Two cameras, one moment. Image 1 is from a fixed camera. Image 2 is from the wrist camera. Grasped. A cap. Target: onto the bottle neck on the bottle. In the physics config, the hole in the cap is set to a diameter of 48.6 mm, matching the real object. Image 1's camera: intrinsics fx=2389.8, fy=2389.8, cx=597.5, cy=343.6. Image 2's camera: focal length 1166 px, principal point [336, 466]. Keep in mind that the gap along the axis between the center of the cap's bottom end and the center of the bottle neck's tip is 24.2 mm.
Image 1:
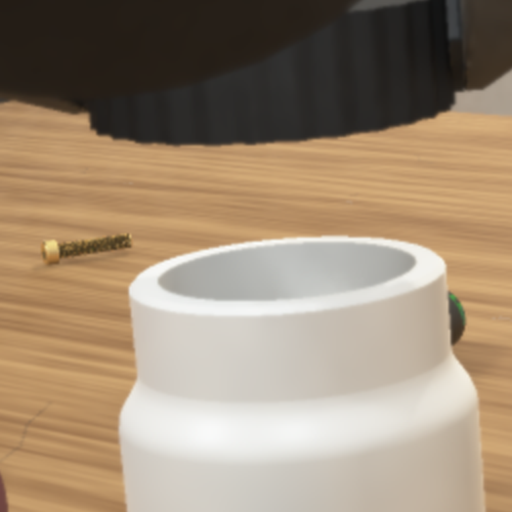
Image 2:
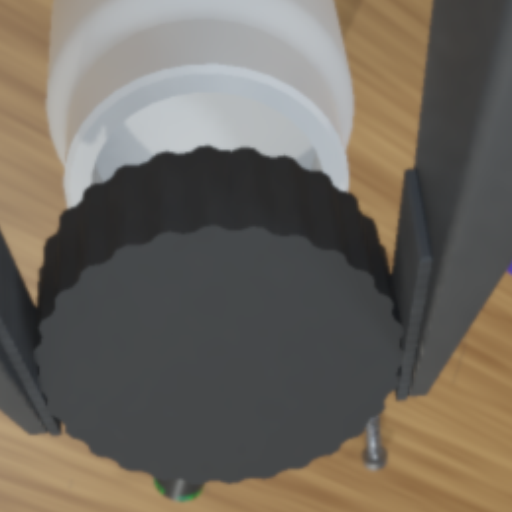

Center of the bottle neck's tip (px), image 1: [287, 269]
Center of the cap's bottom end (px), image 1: [274, 113]
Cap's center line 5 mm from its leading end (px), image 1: [271, 80]
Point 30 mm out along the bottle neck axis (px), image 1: [271, 74]
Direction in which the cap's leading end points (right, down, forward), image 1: [0.05, 0.97, 0.26]
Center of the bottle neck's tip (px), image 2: [209, 194]
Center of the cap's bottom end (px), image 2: [216, 290]
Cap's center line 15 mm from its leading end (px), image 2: [222, 359]
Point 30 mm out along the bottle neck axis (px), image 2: [219, 316]
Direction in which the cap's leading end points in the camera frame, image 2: [-0.12, -0.78, 0.62]
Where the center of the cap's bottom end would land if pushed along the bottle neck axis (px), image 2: [209, 193]
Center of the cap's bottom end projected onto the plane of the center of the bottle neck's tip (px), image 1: [287, 270]
